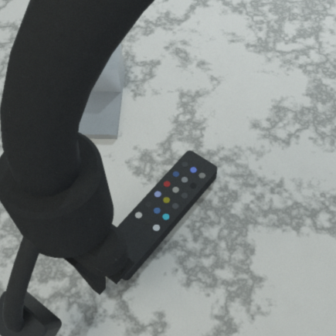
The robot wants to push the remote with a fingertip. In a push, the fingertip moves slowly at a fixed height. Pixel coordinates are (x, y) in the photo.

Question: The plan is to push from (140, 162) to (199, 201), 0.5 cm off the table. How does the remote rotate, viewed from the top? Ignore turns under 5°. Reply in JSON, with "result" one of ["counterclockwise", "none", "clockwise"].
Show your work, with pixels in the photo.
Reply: In the photo, it goes mostly right.
The center of mass is at (159, 211).
The push's line passes above the center of mass.
Pushing right, above the center of mass, turns it clockwise.
Answer: {"result": "clockwise"}
